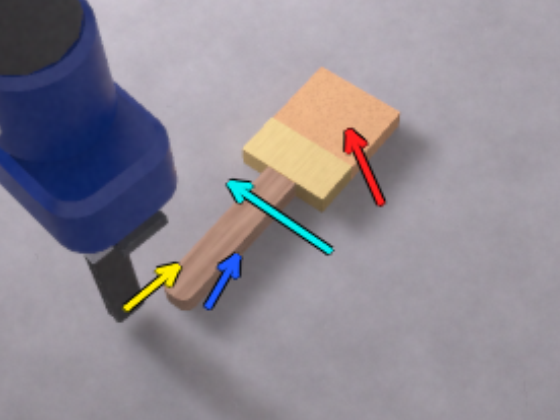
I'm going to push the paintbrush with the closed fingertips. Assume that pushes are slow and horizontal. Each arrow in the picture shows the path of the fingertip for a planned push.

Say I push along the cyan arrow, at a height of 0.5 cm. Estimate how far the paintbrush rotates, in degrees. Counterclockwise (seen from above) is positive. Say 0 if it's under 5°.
-27

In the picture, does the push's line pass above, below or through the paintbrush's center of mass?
Below it

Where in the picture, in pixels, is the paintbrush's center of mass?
[290, 171]

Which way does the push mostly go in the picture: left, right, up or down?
left

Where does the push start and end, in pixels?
From [329, 250] to [231, 184]
